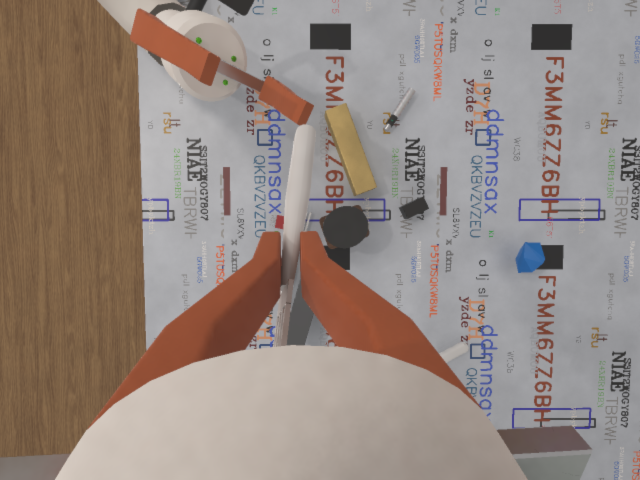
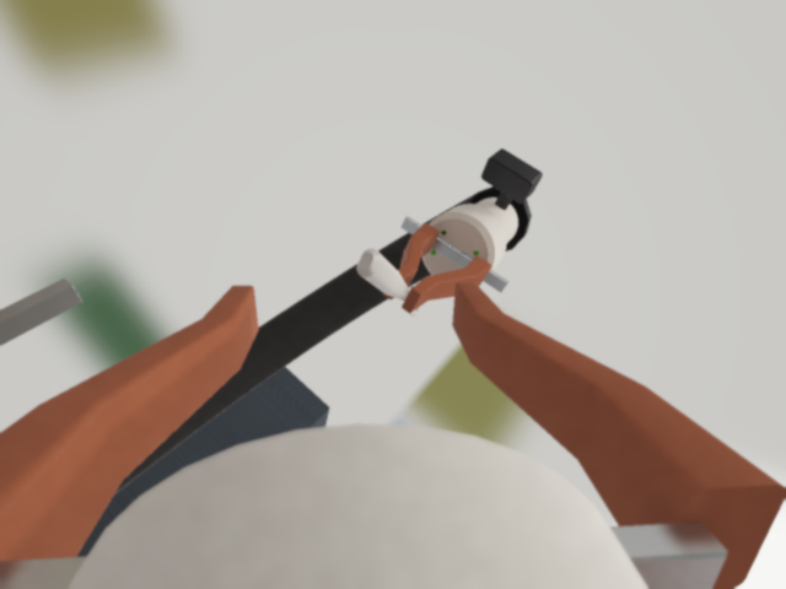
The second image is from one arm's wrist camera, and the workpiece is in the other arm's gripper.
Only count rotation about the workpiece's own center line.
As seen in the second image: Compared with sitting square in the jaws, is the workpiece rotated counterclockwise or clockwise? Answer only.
Counterclockwise
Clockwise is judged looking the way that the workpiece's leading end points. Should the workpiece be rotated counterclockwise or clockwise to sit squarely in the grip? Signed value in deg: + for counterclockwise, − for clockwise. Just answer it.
13.5
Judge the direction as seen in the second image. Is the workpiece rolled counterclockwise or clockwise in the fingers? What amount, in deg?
Counterclockwise, 13.5 degrees
